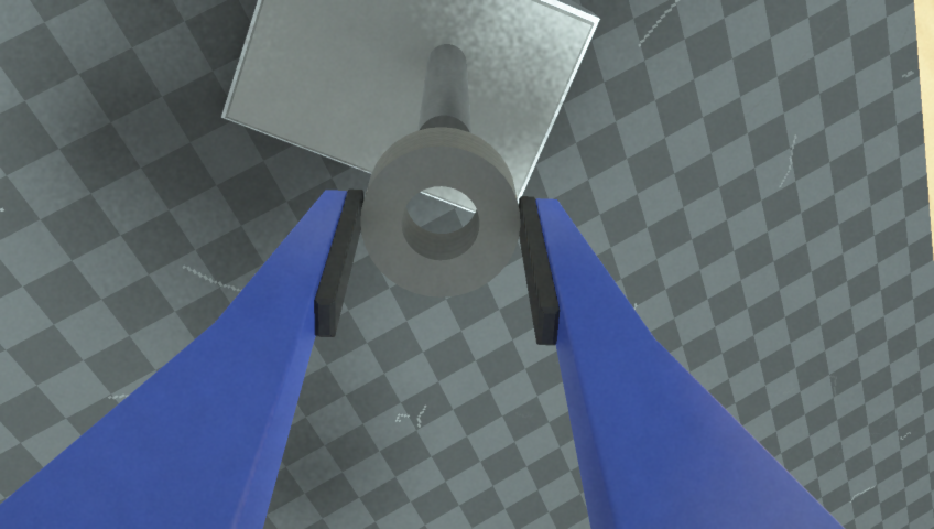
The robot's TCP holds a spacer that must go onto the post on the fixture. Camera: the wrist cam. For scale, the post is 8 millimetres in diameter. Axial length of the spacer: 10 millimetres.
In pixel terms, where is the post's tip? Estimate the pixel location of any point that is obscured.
(444, 142)
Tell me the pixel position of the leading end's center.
(441, 199)
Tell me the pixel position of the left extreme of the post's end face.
(416, 141)
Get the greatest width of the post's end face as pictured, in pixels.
56 px
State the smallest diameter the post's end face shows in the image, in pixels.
54 px
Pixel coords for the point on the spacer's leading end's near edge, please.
(444, 126)
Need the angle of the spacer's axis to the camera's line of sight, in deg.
18 degrees
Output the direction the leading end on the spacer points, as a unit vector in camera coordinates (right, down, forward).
[-0.01, -0.37, 0.93]
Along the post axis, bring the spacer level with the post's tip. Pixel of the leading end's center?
(442, 182)
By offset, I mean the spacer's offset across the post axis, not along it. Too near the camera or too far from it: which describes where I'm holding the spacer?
Too far from it.
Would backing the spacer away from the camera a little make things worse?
Yes
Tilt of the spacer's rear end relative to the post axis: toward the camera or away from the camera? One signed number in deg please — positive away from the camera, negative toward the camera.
0
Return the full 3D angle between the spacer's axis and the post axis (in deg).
0 degrees
